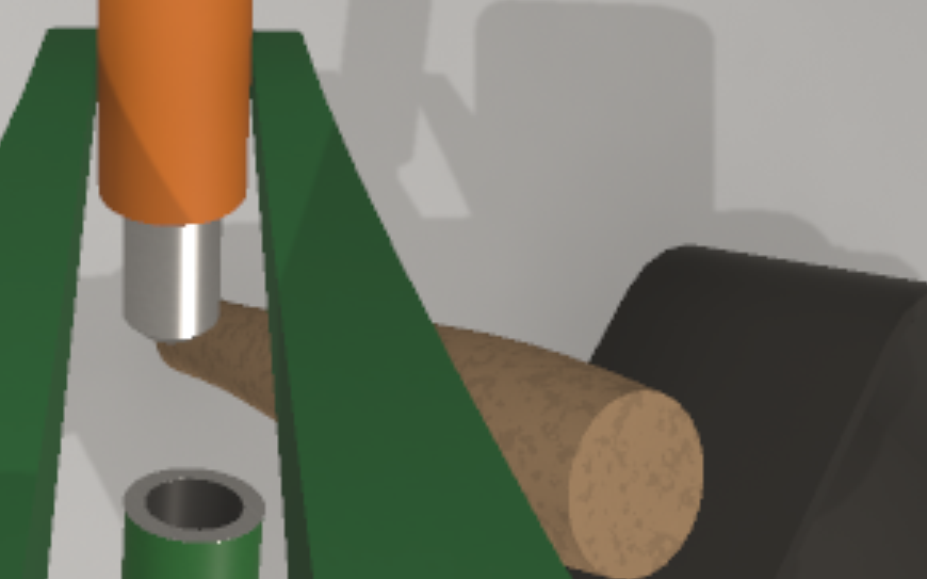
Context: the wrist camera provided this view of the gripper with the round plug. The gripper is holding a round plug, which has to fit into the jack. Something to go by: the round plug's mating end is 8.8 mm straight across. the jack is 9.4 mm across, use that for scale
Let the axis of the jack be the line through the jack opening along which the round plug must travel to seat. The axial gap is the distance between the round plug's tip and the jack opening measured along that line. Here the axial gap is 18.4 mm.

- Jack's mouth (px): (194,504)
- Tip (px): (171,324)
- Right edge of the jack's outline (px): (243,507)
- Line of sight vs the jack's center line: 60 deg
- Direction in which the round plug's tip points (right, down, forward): [-0.01, 0.93, 0.38]
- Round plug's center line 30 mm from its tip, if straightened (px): (189,3)
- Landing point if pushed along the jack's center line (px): (160,506)
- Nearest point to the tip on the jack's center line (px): (205,322)
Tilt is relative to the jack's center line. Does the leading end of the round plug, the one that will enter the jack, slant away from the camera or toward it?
away
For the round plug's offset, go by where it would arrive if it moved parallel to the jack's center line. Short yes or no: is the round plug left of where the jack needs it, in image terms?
Yes
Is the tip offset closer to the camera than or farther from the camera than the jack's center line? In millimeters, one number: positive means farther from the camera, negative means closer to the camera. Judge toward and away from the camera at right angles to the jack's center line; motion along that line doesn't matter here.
-1
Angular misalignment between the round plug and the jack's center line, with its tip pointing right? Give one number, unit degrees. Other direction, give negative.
2
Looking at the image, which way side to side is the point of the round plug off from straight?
Right
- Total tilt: 10 deg
